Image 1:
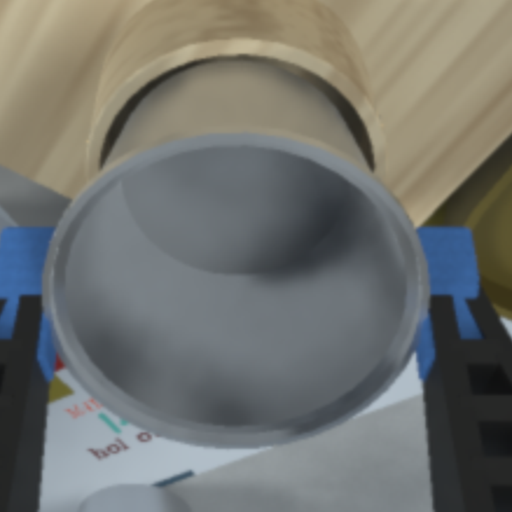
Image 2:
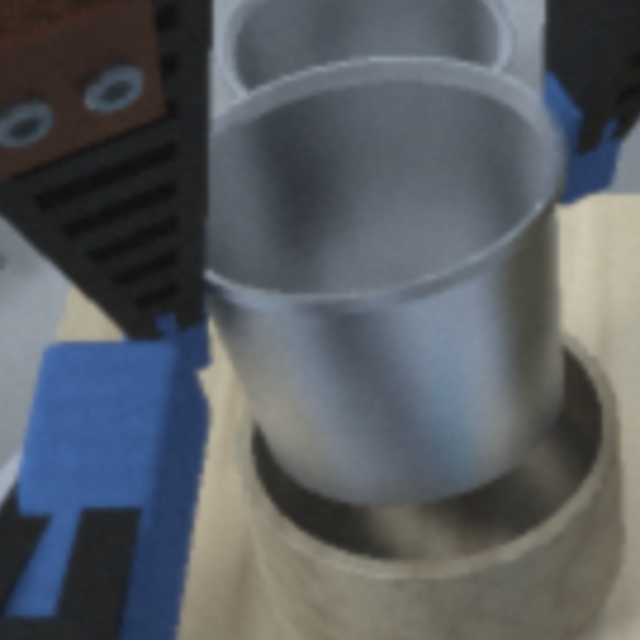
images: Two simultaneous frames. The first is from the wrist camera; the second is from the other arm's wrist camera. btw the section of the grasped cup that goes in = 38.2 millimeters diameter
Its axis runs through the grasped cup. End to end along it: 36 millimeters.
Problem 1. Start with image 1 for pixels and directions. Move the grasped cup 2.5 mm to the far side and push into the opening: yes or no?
No. Tilt the grasped cup's tail end 7° to the far side, pivoting on its leading end. Then make that move, and push it straight in.
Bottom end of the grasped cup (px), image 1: (235, 176)
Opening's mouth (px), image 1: (237, 179)
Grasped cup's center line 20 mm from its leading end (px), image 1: (235, 242)
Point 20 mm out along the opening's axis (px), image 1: (240, 259)
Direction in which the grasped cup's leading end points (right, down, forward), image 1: [0.00, -0.56, 0.83]
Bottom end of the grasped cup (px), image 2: (415, 402)
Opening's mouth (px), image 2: (428, 426)
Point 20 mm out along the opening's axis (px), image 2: (413, 315)
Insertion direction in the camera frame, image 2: [-0.02, 0.66, 0.75]
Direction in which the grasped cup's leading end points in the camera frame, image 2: [0.07, 0.73, 0.68]
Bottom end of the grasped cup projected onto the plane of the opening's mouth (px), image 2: (417, 415)
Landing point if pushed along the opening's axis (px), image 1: (235, 167)
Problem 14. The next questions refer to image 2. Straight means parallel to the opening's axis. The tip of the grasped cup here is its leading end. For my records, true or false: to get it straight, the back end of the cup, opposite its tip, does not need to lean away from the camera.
True
